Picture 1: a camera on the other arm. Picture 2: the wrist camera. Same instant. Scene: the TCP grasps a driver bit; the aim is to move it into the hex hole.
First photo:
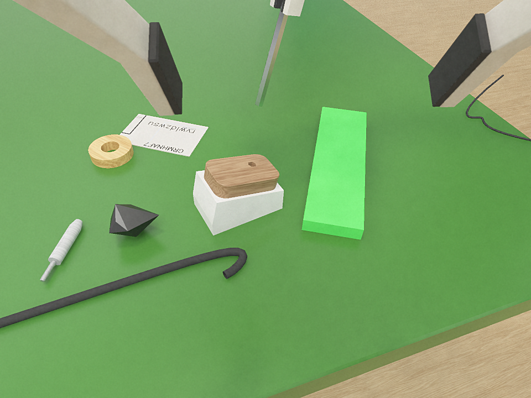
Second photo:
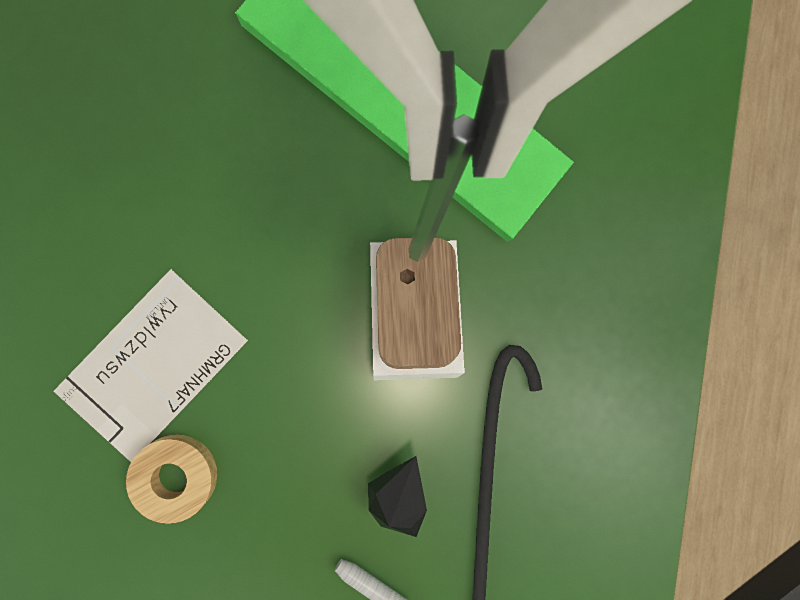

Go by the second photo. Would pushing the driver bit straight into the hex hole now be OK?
Not yet. Tilt the driver bit's back end 3° left, pivoting on its tip. Shift the driver bit 0.2 cm left and 0.8 cm away from the camera. Then push it straight in.
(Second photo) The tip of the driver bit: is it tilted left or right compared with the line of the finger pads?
left
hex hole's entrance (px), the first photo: [252, 164]
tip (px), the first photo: [258, 104]
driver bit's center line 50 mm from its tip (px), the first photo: [276, 40]
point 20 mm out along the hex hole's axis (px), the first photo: [257, 144]
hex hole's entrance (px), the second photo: [407, 276]
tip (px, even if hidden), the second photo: [417, 253]
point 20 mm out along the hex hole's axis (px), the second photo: [409, 263]
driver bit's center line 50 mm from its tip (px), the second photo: [440, 192]
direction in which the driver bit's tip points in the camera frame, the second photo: [-0.09, 0.23, 0.97]
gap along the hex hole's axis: 5.7 cm
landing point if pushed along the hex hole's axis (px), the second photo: [408, 293]
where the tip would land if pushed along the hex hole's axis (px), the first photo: [244, 165]
